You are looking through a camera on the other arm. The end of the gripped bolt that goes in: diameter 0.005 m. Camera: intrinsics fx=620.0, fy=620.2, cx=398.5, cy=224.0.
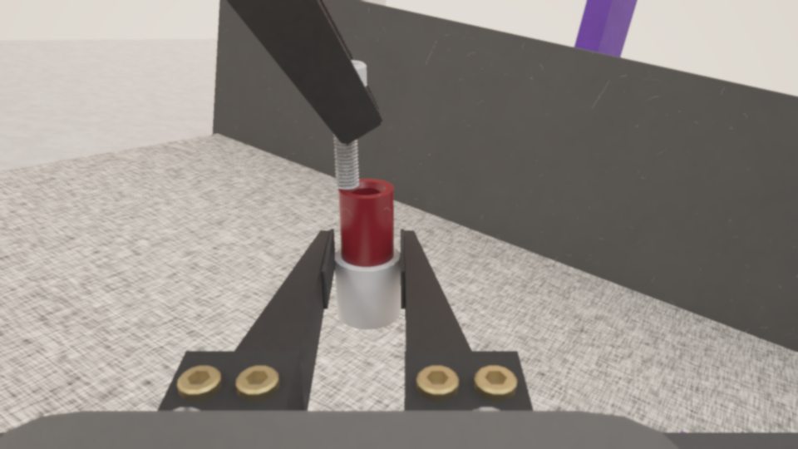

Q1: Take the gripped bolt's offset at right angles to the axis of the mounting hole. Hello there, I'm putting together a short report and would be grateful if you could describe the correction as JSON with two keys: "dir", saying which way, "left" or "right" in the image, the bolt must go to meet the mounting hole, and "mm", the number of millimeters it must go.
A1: {"dir": "right", "mm": 3.9}
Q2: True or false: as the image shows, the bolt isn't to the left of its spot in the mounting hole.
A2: False
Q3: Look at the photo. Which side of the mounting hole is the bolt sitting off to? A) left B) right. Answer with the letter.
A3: A
